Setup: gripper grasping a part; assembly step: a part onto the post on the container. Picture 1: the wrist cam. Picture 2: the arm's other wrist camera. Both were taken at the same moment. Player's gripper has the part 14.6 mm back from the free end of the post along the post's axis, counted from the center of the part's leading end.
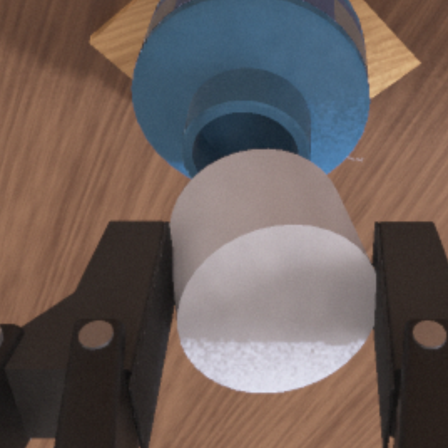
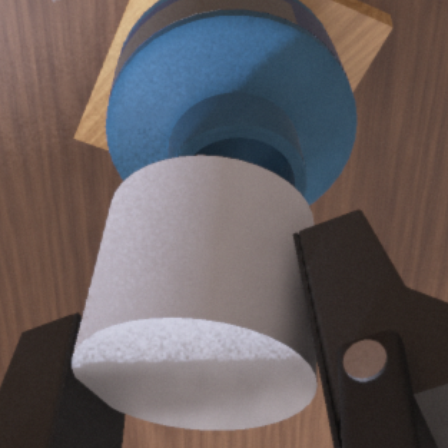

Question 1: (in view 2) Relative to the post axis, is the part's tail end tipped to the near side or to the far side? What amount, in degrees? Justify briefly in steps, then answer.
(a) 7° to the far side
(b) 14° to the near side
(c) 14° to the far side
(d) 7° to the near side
If it were straight, the part would be seen about 39° from end-on
It's seen about 53° from end-on
Its tail end leans 53 - 39 = 14° to the far side, so its leading end points to the near side
Final answer: c

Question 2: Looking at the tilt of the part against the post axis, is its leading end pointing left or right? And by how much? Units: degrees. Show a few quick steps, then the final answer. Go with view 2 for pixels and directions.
Leading end at (211, 223)
20 mm back along its center line: (198, 339)
If it were straight, that would be at (215, 317)
The difference has a component of 18.8 px left
At about 7.33 px/mm, that's 18.8 / 7.33 = 2.6 mm
Its tail end leans asin(2.6 / 20) = 7° that way, so its leading end points right
Final answer: Right, 7°

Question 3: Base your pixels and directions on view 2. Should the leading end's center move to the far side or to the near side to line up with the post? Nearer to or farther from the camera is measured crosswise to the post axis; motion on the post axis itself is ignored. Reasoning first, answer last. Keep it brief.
View 2: leading end at (211, 223), post at (237, 186)
View 1: leading end at (257, 226), post at (245, 156)
Let g be the gap along the axis, d the offset away from view 2's camera, and s the offset to the right in view 2
s ≈ -4.7 mm
In view 2 it looks 5.4 mm out along the axis: 0.59 g + 0.81 d + 0.03 s = 5.4
In view 1 it looks 12.7 mm out along the axis: 0.61 g - 0.77 d - 0.18 s = 12.7
Solving: g = 14.6 mm, d = -3.8 mm
Final answer: Far side
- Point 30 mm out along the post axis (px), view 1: (233, 265)
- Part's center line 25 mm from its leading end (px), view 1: (280, 309)
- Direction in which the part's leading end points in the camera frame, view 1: [-0.22, -0.42, 0.88]
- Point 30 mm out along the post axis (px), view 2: (248, 310)
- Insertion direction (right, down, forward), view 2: [-0.04, -0.50, 0.86]
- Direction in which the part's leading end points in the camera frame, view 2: [0.07, -0.69, 0.72]
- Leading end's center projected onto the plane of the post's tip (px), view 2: (210, 171)
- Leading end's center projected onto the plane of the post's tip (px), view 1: (261, 177)

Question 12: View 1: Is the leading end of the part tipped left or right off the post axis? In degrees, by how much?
Left, 11°

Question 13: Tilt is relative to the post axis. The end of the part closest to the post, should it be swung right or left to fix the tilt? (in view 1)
It should be swung right.
